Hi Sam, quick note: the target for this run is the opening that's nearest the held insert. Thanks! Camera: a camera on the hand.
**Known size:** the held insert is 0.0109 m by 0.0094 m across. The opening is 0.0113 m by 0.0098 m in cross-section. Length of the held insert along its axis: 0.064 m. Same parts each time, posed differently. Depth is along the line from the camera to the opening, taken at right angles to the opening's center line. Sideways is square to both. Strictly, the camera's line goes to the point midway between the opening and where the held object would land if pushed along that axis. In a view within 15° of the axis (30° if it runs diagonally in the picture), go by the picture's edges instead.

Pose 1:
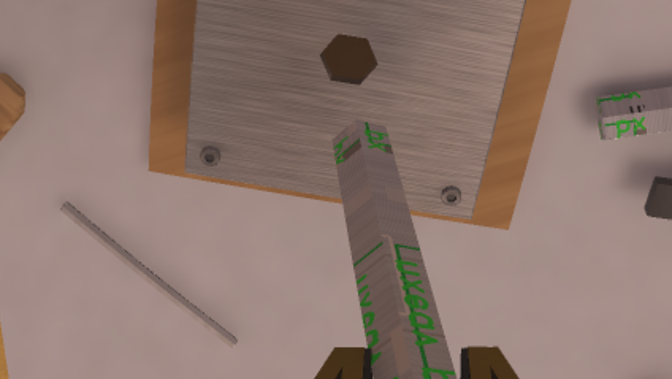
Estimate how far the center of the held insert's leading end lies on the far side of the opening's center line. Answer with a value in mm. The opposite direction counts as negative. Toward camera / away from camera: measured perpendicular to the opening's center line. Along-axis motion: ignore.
6.4
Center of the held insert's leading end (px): (362, 145)

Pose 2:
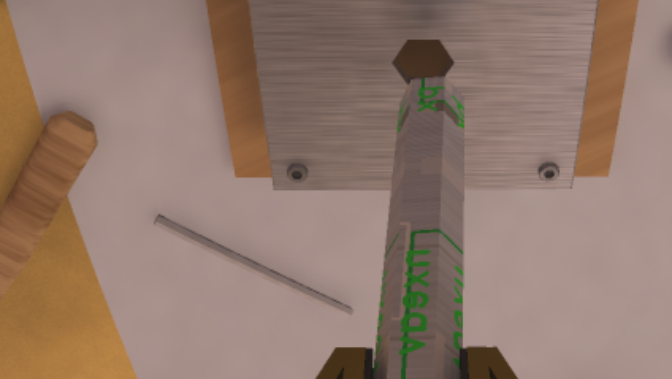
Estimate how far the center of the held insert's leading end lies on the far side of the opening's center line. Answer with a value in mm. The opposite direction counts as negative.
-1.5
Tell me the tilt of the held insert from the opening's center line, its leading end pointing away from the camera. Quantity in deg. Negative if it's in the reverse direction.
0
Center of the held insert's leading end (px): (432, 99)

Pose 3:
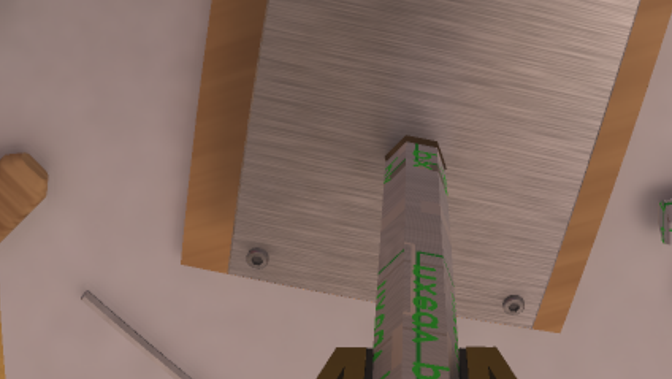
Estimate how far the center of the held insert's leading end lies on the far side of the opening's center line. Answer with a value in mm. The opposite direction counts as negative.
0.1
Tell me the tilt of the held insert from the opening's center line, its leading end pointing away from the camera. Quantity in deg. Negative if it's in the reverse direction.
0
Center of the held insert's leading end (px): (415, 167)

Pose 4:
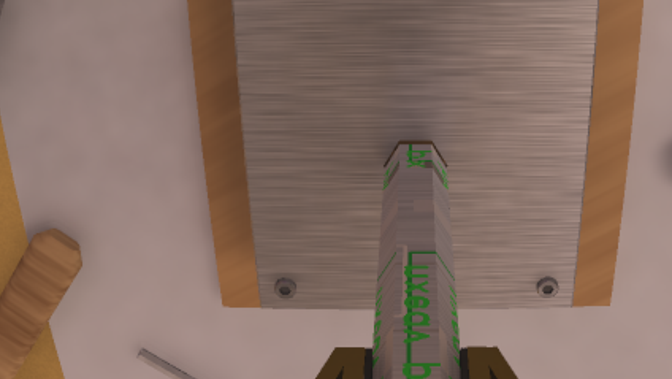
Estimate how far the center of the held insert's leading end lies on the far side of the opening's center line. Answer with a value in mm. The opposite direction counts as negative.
0.0
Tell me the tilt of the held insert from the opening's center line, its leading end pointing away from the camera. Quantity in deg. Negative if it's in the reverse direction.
0
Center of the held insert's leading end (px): (415, 167)

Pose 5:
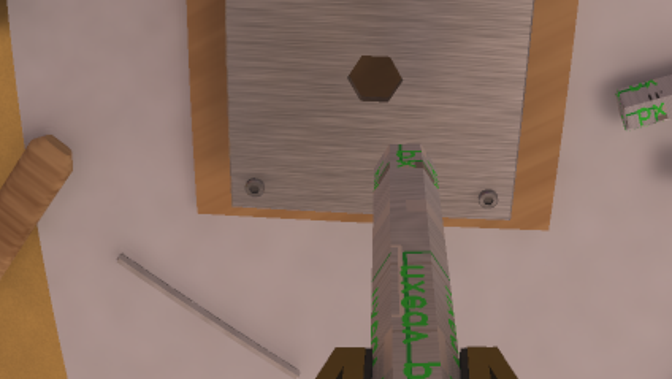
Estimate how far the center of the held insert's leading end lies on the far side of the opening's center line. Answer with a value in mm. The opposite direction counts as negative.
5.8
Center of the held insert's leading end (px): (405, 167)

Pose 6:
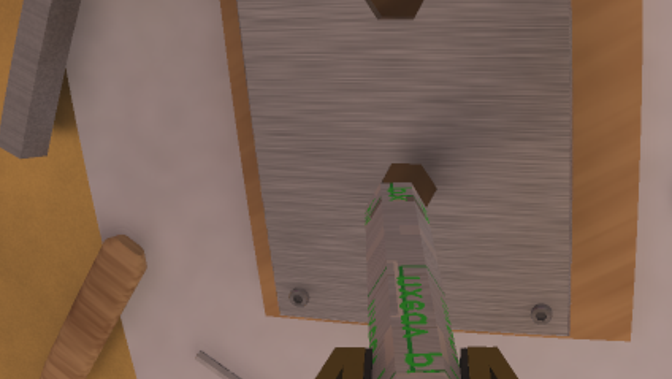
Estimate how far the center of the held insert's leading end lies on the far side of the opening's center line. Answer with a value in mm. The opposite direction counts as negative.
0.0
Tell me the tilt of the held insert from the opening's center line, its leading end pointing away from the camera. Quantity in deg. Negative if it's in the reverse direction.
13
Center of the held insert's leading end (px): (395, 207)

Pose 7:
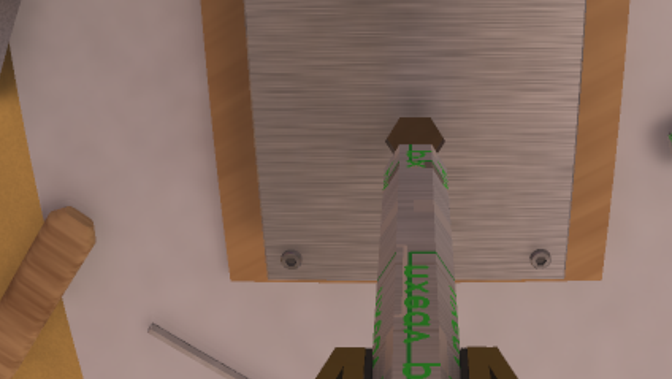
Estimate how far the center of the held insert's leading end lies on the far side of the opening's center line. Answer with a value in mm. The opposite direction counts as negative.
0.0
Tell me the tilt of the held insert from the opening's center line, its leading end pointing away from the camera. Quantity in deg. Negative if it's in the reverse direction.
0
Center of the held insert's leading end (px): (415, 167)

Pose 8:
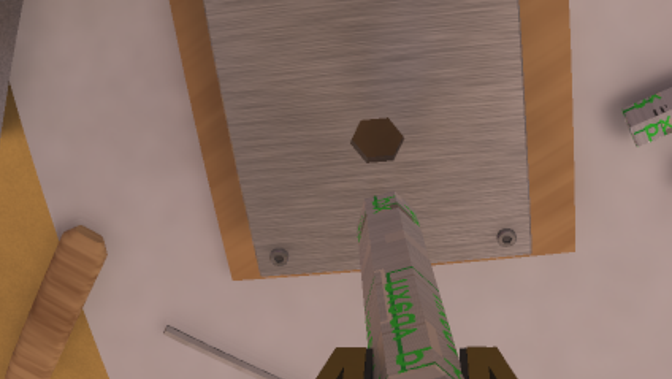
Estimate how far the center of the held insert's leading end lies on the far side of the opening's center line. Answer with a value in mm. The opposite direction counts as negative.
2.7
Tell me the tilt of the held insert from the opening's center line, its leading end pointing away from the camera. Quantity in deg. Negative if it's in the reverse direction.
12
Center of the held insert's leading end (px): (386, 218)
